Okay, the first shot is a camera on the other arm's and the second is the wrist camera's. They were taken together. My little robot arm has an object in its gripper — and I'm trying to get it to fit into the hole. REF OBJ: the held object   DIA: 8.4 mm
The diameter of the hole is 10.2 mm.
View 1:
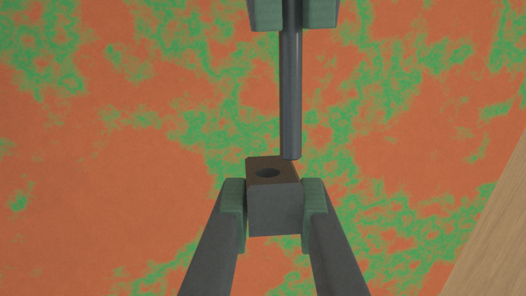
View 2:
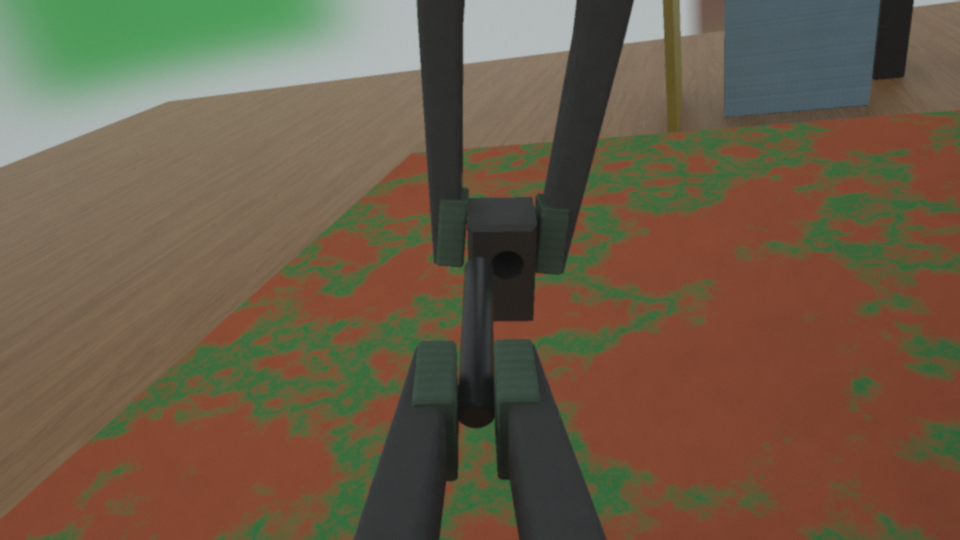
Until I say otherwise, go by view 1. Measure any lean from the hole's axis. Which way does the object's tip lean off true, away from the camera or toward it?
Toward

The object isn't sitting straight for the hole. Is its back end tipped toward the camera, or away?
Away

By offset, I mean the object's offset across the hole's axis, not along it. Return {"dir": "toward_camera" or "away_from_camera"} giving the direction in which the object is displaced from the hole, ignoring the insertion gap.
{"dir": "toward_camera"}

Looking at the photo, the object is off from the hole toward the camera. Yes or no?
Yes

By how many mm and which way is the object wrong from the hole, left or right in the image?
9.0 mm right

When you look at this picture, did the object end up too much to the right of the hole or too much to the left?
right

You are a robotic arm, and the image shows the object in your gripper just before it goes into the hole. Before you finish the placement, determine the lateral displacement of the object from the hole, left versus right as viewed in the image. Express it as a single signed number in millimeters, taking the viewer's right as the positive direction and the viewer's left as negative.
+9.0 mm
